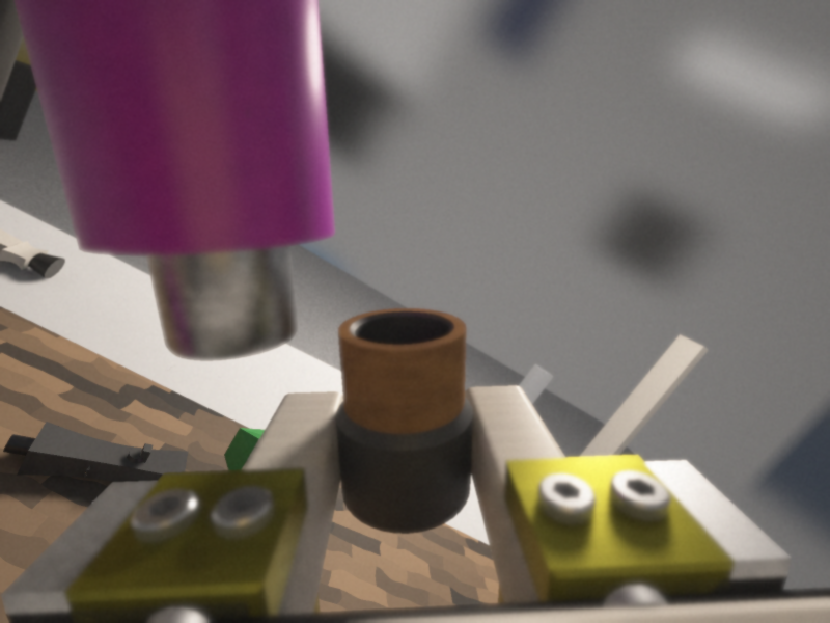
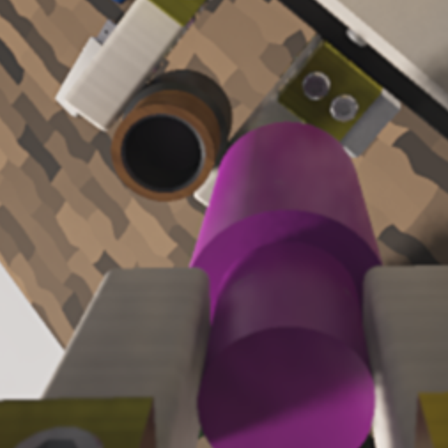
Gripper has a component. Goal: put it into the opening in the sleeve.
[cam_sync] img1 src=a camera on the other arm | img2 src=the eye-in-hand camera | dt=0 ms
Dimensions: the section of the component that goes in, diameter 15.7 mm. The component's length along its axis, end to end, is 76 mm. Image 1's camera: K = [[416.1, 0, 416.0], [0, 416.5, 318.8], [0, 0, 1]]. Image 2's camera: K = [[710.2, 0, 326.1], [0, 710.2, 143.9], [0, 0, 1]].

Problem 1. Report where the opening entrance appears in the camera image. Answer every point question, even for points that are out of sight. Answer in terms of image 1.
[402, 326]
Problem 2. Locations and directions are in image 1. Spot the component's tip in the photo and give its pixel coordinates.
[236, 337]
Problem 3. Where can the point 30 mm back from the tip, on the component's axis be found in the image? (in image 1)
[195, 74]
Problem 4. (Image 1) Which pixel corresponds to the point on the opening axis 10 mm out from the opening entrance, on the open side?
[400, 266]
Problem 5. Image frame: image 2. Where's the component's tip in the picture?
[287, 169]
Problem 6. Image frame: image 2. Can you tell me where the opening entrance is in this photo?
[162, 154]
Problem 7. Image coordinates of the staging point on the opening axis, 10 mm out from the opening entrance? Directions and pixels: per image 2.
[154, 169]
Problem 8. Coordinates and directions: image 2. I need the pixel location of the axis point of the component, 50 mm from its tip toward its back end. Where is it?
[287, 283]
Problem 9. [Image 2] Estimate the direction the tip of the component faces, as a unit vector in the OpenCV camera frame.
[-0.05, -0.28, 0.96]
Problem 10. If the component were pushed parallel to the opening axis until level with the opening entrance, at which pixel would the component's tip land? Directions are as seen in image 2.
[287, 163]
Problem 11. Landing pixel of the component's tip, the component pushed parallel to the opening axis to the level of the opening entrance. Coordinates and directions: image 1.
[240, 365]
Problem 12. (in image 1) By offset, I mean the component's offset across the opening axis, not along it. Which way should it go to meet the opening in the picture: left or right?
Right
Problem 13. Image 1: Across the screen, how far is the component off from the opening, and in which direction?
23.8 mm to the left
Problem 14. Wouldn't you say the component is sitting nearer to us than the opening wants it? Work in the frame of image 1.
Yes
